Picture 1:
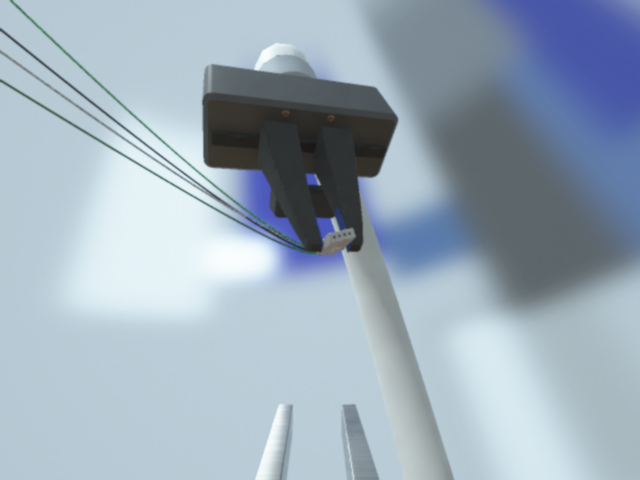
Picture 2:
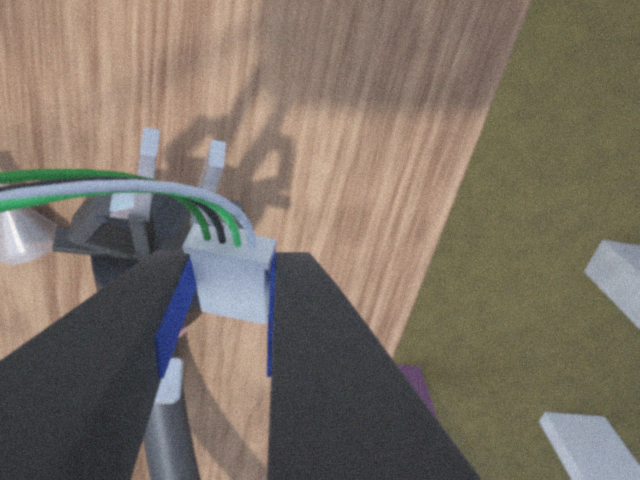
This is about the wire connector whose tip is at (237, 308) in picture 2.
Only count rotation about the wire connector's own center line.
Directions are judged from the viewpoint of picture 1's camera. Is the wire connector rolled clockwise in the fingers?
No

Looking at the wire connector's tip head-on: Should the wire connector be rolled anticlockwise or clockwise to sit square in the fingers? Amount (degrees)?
13.5 deg clockwise
